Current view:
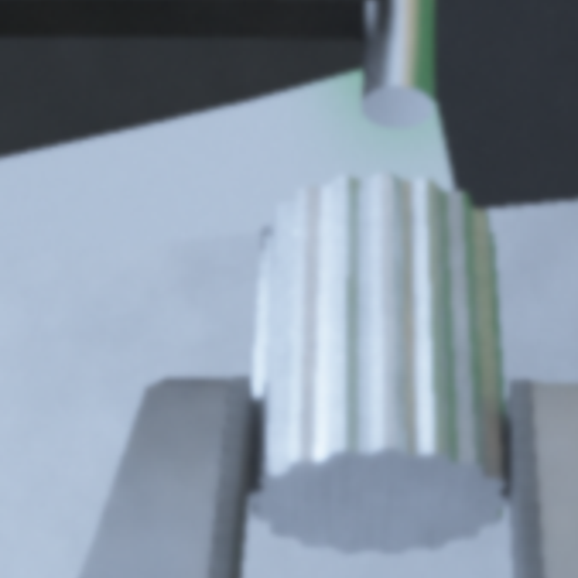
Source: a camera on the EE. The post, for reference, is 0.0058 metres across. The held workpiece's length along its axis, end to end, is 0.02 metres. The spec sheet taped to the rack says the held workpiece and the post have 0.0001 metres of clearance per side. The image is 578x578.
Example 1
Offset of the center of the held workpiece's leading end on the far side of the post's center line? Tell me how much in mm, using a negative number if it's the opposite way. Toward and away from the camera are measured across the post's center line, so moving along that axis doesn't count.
1
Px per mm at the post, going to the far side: 7.4
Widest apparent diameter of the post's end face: 73 px
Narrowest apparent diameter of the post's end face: 43 px
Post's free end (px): (397, 107)
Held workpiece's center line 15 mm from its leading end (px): (379, 428)
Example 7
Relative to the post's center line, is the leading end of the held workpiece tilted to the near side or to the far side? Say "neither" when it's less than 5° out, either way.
neither
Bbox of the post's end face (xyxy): [360, 86, 433, 128]
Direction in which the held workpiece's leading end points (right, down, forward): [-0.01, -0.75, 0.66]
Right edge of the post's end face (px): (433, 108)
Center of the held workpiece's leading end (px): (378, 238)
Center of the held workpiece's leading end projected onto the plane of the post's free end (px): (382, 111)
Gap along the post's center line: 12 mm
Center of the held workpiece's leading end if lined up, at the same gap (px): (393, 235)
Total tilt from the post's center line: 2°
